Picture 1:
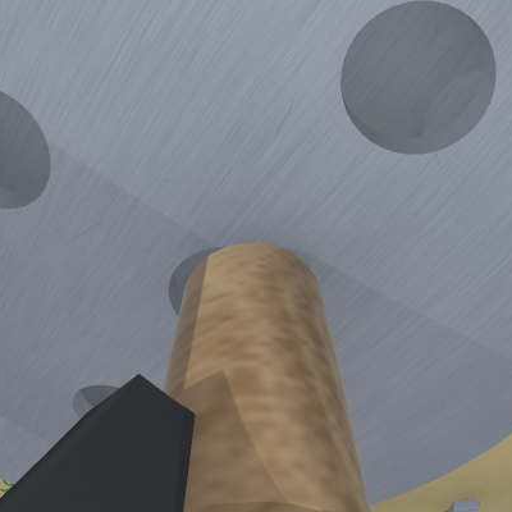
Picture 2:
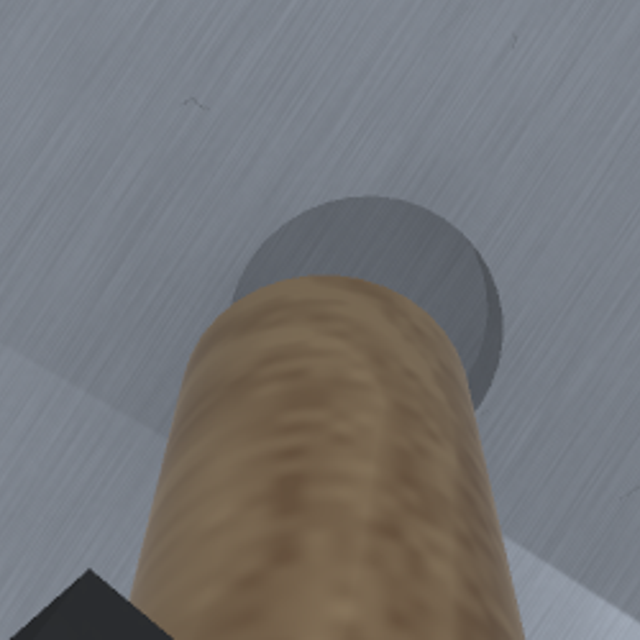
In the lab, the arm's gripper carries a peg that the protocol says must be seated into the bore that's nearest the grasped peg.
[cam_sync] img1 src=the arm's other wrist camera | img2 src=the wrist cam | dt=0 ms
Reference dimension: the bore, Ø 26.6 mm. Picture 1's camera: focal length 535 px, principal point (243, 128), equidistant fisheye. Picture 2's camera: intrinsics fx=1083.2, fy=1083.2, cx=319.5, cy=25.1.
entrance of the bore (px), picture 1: (232, 298)
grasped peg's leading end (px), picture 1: (252, 304)
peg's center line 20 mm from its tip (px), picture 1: (252, 370)
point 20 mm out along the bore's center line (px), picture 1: (220, 372)
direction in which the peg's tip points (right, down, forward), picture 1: [0.01, -0.23, 0.97]
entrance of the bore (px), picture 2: (366, 333)
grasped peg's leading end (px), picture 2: (324, 408)
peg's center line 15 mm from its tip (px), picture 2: (323, 520)
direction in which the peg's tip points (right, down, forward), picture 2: [0.01, -0.23, 0.97]
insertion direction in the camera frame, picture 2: [-0.07, -0.05, 1.00]
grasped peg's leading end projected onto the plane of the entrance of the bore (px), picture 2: (319, 381)
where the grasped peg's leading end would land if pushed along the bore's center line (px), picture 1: (254, 283)
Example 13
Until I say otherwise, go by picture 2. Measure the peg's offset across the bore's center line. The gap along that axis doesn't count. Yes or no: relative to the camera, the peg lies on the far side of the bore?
Yes
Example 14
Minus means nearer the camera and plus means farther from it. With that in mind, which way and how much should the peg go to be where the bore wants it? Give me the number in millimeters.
-3.3 mm
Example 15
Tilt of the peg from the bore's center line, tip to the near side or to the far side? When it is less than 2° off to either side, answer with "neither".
near side
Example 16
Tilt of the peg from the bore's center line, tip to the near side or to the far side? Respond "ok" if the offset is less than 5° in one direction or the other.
near side
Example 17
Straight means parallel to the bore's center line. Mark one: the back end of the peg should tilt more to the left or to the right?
right
